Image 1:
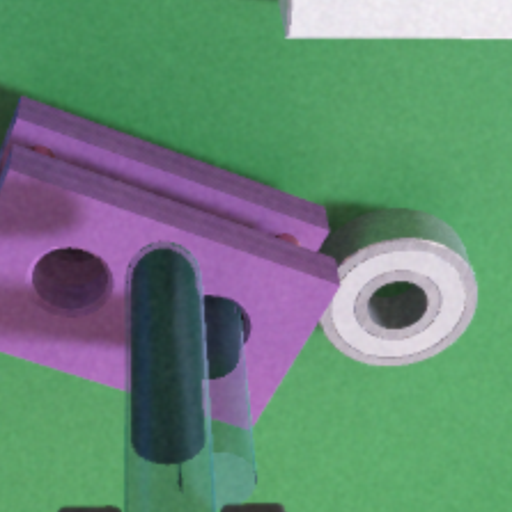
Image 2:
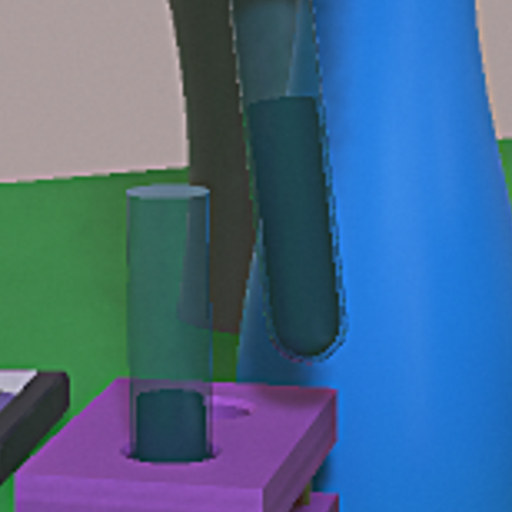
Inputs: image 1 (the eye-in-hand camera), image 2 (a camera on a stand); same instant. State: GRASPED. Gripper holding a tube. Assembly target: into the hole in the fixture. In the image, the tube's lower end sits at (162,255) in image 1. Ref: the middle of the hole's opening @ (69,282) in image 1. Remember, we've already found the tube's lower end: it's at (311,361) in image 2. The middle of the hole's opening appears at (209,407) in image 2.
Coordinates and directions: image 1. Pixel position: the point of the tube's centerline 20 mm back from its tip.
(165,353)

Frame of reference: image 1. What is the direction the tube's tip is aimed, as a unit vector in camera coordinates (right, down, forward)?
[-0.01, -0.70, 0.72]

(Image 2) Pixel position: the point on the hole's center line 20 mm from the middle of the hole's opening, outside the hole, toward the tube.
(207,267)

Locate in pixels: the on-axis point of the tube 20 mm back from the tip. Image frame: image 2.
(294,216)

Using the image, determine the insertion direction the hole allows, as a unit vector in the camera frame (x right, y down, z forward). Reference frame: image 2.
[0.03, 0.99, 0.16]

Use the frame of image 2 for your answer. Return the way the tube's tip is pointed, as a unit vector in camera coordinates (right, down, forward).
[0.14, 0.98, 0.17]

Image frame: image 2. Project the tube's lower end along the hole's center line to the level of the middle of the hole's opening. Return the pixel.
(311,429)

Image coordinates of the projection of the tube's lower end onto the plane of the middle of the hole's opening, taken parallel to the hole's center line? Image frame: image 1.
(162,219)

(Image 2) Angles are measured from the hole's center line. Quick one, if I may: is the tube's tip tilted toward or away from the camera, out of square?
Away

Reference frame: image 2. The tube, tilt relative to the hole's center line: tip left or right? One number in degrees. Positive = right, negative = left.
5.8

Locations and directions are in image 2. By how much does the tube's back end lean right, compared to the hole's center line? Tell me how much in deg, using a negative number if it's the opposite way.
-5.8

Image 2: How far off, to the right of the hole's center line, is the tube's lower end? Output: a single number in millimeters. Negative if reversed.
14

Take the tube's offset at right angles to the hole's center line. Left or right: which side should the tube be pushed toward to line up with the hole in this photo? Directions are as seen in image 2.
left

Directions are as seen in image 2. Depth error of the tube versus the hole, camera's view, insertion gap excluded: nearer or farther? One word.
nearer

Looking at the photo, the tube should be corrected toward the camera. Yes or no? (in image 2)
No
